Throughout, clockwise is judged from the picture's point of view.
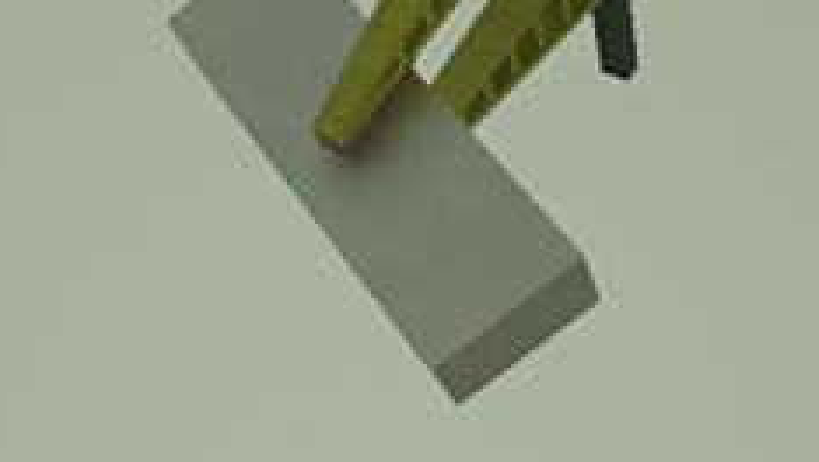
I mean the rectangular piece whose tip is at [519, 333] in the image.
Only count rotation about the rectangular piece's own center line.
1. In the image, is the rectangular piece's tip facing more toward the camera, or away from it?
toward
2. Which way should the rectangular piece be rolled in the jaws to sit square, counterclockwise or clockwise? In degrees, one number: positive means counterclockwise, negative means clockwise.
-4.0
